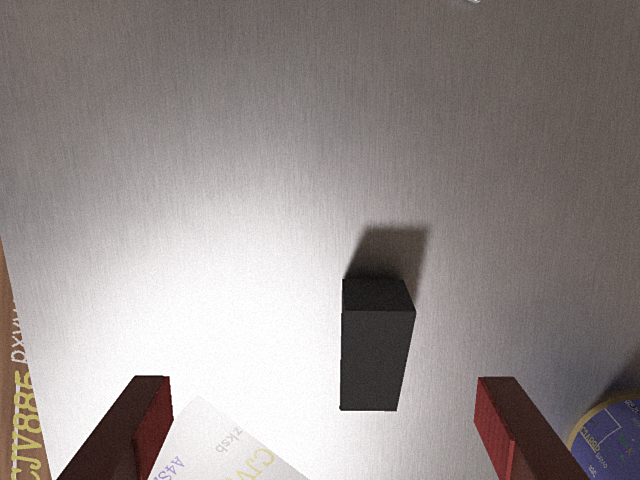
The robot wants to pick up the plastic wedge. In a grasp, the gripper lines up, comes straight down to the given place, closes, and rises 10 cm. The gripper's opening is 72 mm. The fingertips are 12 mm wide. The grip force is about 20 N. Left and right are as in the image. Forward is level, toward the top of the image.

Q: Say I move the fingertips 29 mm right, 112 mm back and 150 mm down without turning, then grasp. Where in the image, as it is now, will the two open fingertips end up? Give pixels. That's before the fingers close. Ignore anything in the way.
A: (310, 414) and (435, 414)

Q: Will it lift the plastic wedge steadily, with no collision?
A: No
